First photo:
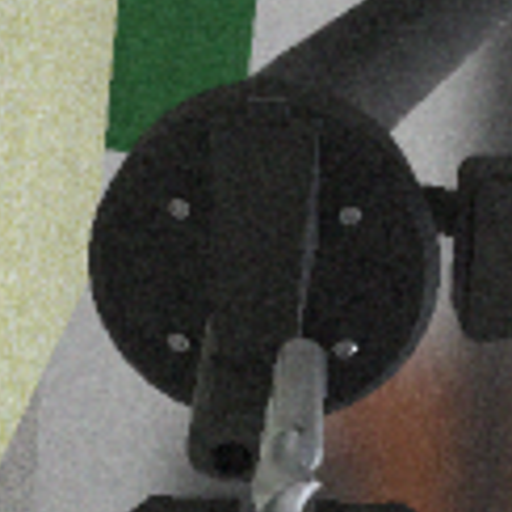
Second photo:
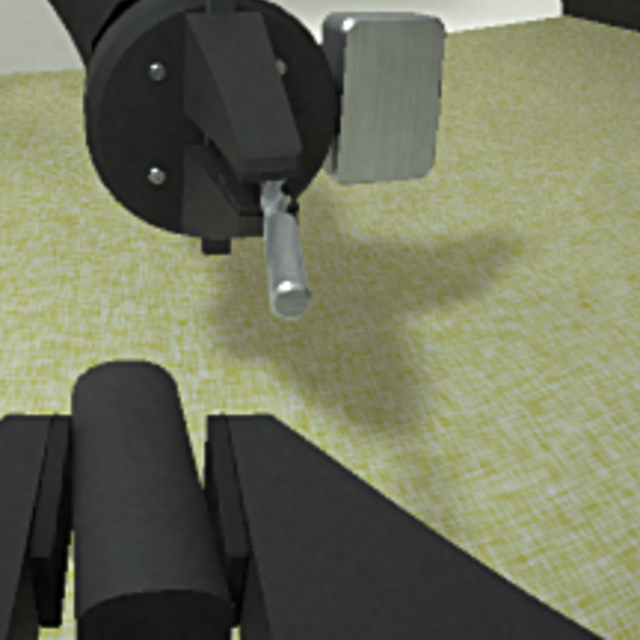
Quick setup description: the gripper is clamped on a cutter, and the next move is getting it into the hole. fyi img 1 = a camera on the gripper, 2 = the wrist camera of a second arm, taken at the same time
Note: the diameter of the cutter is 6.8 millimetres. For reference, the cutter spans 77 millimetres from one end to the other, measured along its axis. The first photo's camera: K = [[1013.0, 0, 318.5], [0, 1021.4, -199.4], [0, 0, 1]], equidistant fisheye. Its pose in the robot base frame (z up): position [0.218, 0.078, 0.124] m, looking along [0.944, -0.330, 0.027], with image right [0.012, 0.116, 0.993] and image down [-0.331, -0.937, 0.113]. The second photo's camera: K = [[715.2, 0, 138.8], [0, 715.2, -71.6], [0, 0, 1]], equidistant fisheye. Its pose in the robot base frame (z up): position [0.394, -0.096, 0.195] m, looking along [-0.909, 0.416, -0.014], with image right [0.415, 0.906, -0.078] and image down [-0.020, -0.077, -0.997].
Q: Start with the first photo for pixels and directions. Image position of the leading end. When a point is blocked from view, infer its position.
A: (301, 359)

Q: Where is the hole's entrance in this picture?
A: (231, 459)

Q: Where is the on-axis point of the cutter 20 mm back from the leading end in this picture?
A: (295, 408)

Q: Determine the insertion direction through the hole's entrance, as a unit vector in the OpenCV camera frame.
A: [-0.02, 0.00, 1.00]

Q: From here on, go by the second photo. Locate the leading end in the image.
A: (291, 303)

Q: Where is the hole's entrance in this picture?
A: (122, 412)

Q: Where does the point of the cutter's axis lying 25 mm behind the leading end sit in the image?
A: (282, 244)

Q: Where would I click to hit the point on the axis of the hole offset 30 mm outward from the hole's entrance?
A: (111, 312)

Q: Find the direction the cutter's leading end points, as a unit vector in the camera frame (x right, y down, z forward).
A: [-0.13, -0.04, -0.99]

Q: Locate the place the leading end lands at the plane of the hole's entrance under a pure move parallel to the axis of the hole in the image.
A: (313, 339)

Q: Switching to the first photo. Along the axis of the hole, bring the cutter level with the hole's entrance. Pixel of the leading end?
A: (301, 321)

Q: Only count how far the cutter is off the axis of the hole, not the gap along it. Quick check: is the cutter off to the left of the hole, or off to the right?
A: It's off to the right.

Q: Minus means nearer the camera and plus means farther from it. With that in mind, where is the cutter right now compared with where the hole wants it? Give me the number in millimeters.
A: -27 mm

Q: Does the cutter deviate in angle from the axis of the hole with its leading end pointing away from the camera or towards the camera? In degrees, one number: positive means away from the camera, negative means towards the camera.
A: +12

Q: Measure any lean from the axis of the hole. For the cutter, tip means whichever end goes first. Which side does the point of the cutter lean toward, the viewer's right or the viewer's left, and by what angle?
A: The viewer's right, 3°

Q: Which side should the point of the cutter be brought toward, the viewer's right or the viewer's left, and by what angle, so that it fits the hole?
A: The viewer's left, 3°

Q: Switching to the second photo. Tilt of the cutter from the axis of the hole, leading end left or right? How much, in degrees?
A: 11° left

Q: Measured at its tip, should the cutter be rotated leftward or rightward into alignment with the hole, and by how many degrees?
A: Rightward, 11°
